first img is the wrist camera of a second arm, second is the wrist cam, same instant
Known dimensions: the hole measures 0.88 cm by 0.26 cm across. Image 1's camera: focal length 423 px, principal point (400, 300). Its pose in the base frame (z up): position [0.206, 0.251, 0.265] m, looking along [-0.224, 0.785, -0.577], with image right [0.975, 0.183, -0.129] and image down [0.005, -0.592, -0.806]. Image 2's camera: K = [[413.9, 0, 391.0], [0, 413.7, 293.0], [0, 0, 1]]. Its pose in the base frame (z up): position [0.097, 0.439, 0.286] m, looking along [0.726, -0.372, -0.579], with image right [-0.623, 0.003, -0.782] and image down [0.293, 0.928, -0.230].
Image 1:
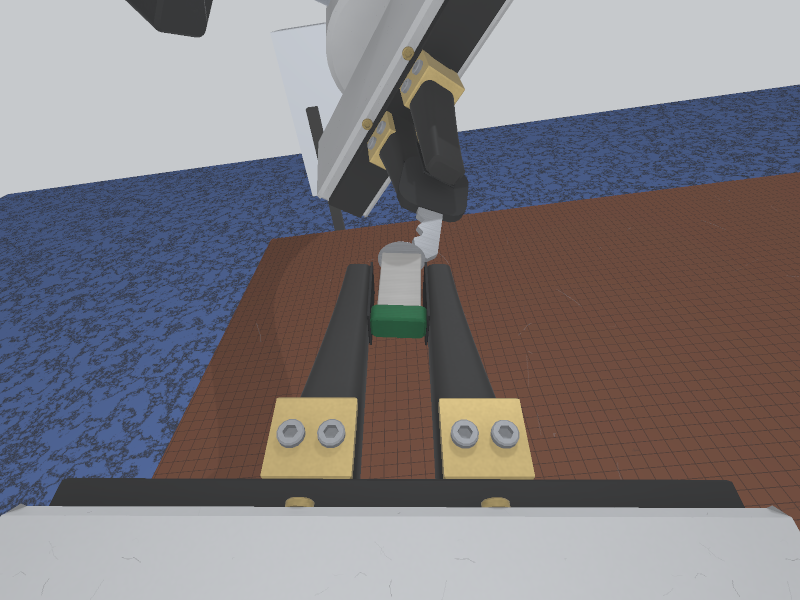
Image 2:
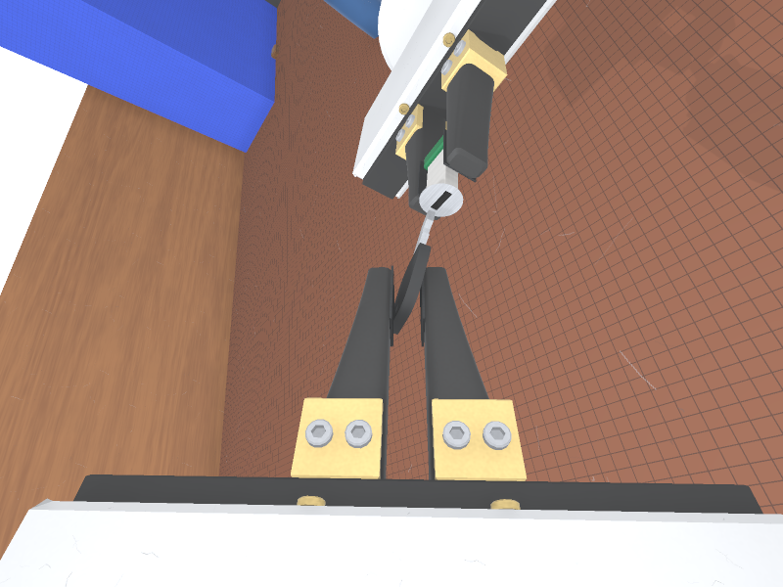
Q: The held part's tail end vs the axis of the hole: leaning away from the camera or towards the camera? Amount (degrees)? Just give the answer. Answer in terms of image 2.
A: 1.7° away
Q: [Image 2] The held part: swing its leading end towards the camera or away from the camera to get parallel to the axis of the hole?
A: Away
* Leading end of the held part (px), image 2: (430, 213)
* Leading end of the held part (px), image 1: (422, 259)
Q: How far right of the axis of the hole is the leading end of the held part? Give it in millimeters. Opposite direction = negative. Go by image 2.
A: -3
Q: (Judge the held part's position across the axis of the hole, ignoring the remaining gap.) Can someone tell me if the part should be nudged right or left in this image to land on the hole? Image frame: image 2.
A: It should be nudged right.
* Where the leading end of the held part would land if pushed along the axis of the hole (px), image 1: (422, 260)
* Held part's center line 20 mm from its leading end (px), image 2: (417, 258)
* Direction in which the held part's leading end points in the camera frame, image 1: [-0.15, 0.82, -0.56]
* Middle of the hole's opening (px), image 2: (441, 200)
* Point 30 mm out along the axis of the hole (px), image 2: (437, 271)
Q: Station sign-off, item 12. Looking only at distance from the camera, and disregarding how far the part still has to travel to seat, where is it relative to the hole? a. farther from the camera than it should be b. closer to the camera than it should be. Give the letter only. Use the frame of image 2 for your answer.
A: a
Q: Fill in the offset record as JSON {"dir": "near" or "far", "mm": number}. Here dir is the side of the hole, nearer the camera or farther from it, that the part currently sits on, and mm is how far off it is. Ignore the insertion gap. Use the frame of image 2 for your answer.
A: {"dir": "far", "mm": 5}
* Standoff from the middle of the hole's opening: 1 mm
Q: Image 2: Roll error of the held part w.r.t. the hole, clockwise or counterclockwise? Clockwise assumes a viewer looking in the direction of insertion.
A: Counterclockwise
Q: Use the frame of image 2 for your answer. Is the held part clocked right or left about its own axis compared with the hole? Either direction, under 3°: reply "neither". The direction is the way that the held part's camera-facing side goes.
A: Left
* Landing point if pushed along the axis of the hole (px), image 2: (430, 212)
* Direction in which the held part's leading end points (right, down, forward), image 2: [0.26, -0.81, 0.52]
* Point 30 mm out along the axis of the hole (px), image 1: (404, 200)
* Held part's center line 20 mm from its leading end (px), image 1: (429, 213)
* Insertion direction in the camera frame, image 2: [0.10, -0.81, 0.57]
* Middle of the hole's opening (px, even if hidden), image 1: (401, 259)
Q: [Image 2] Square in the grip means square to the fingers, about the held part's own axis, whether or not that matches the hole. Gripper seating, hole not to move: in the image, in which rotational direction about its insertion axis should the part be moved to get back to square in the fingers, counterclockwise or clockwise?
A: Counterclockwise
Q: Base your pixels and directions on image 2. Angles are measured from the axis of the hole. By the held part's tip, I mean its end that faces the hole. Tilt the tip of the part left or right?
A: Left
